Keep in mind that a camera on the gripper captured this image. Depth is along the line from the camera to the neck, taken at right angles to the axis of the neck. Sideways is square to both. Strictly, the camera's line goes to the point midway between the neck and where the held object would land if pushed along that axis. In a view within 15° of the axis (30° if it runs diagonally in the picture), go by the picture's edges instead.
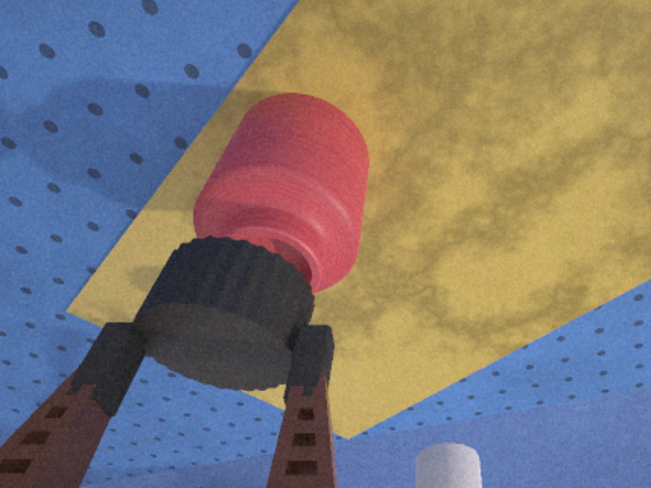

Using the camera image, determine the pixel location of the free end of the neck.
(267,270)
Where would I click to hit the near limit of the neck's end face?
(280,234)
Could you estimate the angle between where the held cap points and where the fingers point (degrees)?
7
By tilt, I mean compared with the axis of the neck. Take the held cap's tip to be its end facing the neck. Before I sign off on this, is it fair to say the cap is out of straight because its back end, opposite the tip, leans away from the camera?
Yes
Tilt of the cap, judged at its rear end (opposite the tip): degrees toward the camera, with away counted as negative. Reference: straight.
-7°
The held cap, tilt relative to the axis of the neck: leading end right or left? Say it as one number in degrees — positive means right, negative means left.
2
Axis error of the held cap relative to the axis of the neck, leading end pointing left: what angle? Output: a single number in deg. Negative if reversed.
-2
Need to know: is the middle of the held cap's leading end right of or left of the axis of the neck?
Left
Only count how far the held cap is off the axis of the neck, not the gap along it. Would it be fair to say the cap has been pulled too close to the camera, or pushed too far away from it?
pulled
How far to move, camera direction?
15 mm away from the camera.
